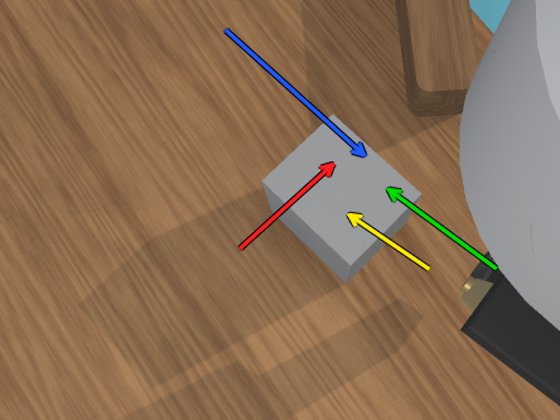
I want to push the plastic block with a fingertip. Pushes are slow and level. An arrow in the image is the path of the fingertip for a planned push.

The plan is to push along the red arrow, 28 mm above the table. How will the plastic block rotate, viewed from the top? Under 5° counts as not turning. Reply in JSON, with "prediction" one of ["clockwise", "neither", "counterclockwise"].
{"prediction": "clockwise"}
